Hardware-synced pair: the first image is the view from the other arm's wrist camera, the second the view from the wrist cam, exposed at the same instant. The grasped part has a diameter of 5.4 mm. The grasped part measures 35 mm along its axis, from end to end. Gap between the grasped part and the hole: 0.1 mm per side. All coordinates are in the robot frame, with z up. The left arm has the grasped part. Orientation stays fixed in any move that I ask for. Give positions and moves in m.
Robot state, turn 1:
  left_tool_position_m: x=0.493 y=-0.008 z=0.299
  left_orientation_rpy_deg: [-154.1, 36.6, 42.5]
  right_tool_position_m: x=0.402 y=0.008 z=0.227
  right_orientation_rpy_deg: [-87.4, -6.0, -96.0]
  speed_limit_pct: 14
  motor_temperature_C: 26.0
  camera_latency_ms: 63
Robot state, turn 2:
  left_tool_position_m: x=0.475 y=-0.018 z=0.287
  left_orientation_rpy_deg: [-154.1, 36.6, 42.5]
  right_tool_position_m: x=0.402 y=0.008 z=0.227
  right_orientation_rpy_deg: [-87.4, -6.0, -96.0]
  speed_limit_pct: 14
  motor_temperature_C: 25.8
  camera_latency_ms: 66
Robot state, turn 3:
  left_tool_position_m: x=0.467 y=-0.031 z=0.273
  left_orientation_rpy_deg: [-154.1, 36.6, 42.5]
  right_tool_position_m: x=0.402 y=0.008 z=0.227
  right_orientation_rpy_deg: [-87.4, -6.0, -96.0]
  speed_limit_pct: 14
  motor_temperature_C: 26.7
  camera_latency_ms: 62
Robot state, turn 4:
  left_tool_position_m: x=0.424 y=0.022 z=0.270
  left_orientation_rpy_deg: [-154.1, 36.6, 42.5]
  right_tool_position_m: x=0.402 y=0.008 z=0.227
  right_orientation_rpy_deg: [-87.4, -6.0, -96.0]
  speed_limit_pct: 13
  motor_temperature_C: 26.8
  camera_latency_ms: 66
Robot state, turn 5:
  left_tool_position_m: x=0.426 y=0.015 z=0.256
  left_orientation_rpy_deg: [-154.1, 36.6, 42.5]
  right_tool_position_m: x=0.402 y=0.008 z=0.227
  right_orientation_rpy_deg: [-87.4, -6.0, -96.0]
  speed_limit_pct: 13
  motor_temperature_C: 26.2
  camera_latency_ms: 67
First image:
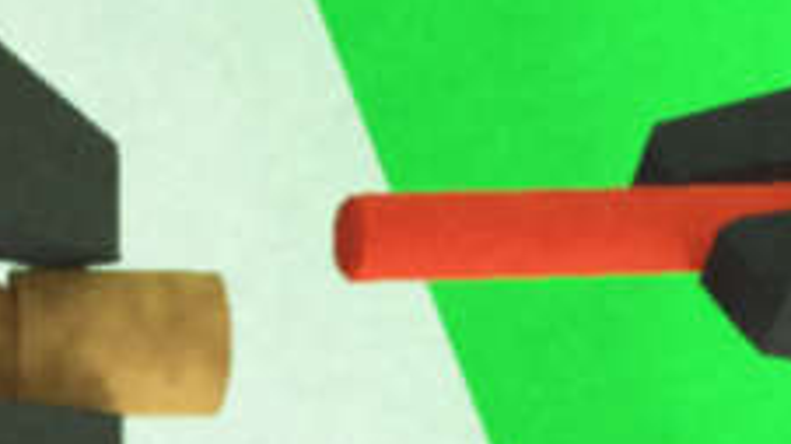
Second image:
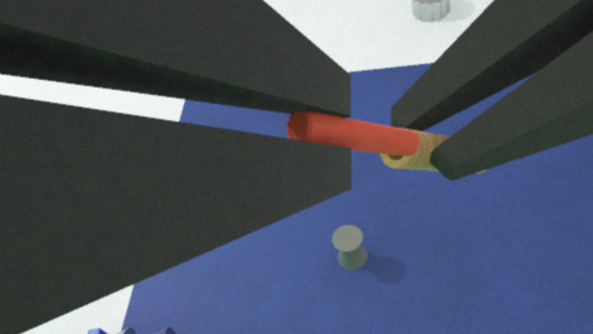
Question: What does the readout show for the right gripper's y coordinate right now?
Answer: 0.008 m
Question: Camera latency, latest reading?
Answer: 67 ms
